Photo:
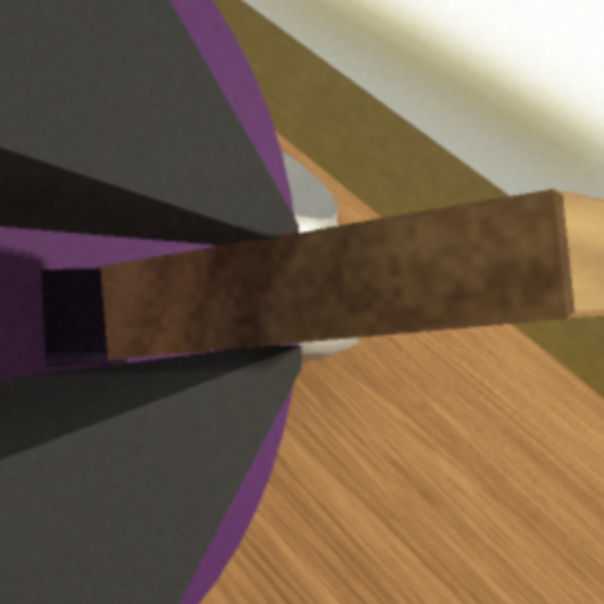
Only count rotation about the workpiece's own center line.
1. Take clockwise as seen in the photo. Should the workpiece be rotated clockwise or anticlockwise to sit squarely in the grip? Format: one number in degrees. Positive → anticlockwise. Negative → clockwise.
0.0
